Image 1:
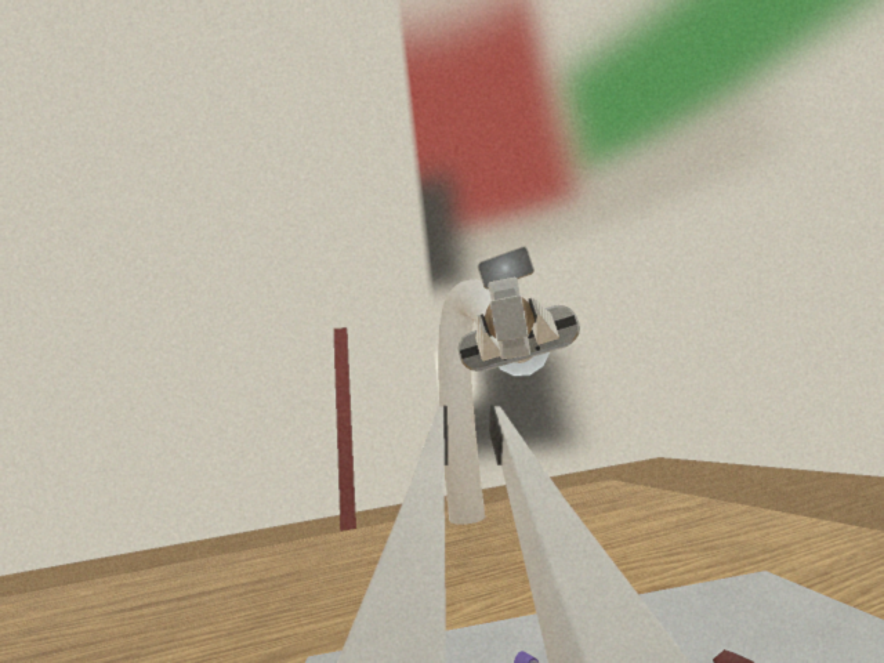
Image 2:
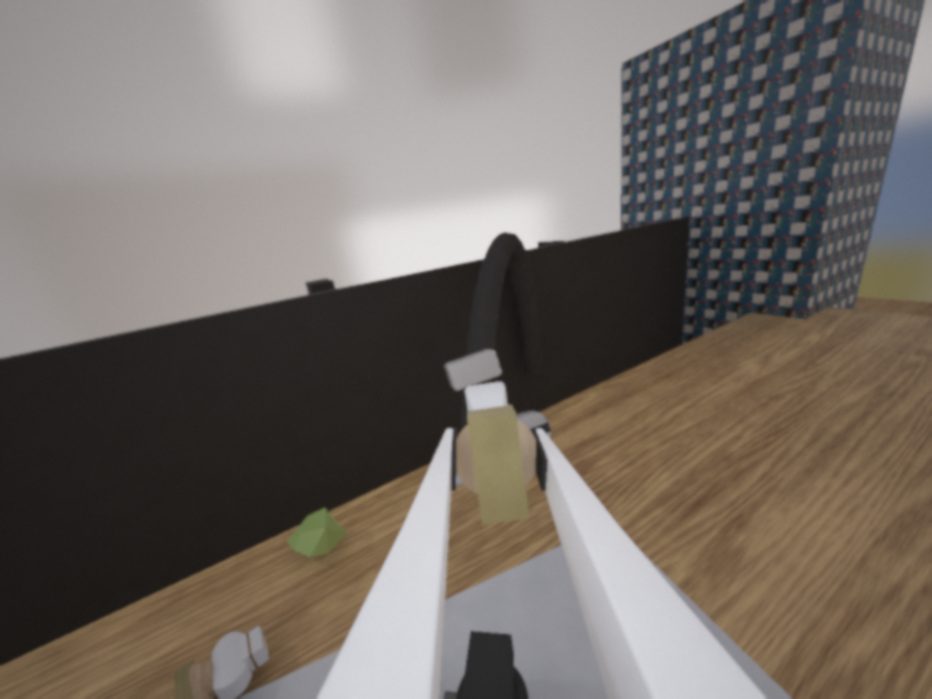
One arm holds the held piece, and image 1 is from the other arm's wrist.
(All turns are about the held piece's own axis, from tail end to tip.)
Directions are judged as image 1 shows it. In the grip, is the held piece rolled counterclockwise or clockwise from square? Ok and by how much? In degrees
Clockwise, 7.9°
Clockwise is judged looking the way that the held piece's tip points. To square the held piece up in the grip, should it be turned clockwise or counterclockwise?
Clockwise
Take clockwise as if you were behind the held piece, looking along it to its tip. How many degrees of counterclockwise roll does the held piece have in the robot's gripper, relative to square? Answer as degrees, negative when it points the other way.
7.9
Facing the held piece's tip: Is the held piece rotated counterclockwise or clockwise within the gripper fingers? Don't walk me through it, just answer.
Clockwise
